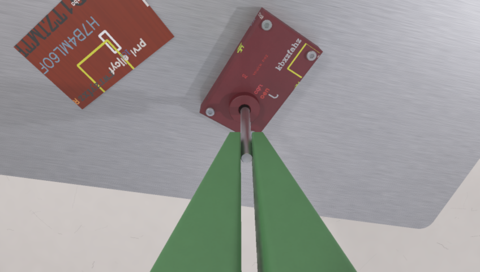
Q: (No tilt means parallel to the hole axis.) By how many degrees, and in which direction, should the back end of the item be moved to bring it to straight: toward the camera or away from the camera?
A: 3°, away from the camera

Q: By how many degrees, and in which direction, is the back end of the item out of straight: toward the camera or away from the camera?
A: 3°, toward the camera
